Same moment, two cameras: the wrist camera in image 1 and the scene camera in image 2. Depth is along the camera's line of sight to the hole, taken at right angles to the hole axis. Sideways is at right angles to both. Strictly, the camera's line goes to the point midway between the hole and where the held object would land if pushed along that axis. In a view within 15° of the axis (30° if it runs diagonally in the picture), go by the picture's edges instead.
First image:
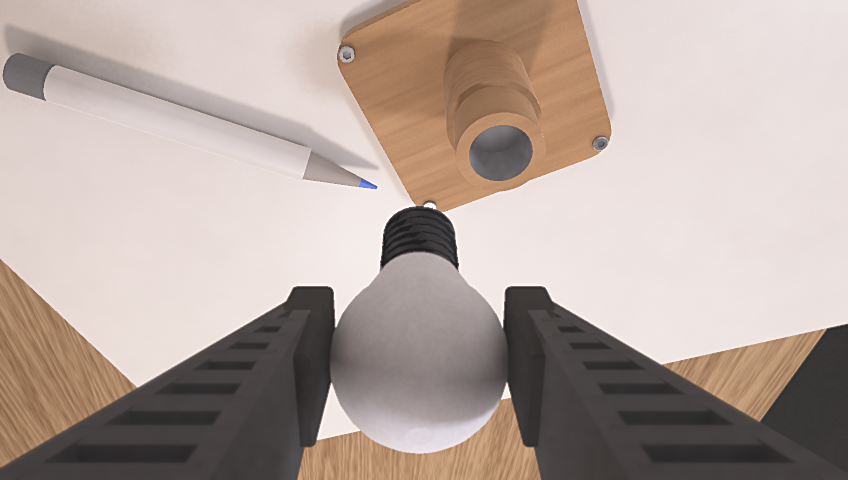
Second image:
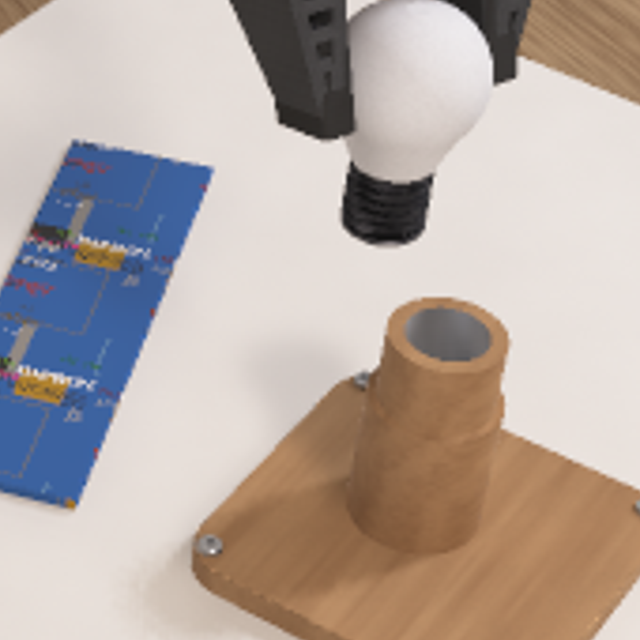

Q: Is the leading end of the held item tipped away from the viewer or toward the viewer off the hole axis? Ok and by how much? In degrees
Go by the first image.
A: 0°
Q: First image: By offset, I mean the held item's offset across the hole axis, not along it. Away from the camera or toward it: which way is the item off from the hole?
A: toward
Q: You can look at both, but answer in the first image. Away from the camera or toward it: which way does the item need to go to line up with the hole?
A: away
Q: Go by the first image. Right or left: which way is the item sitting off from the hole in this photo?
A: left
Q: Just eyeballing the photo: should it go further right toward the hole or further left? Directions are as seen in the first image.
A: It should go further right.
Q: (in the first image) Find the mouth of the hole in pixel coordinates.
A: (500, 154)
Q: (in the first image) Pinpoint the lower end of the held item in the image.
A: (419, 234)
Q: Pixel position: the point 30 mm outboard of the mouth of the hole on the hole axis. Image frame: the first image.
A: (514, 215)
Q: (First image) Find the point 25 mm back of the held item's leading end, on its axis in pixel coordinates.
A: (419, 312)
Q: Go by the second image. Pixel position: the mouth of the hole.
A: (447, 334)
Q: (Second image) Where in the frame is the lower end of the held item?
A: (381, 223)
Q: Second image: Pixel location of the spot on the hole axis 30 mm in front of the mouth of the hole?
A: (469, 225)
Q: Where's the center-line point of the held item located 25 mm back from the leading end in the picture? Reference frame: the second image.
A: (399, 124)
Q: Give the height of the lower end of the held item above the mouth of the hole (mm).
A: 38.5
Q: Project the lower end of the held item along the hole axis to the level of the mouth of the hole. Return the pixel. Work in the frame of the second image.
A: (357, 365)
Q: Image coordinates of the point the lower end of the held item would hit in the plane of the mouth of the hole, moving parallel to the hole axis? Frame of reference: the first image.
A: (419, 151)
